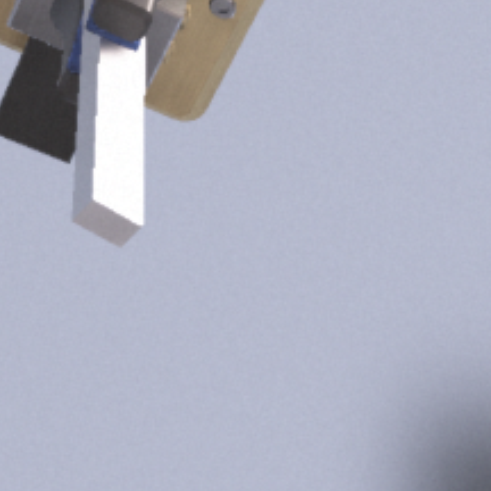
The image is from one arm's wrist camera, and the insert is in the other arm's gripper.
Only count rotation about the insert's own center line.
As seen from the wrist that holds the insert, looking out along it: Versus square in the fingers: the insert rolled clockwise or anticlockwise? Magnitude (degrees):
anticlockwise, 14°

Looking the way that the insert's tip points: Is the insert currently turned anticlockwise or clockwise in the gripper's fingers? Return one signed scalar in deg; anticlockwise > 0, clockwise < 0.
14

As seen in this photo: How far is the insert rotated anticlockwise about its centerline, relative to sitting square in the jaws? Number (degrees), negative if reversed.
-14

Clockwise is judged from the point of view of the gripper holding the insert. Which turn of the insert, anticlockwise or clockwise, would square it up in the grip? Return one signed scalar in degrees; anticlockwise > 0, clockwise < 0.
-14
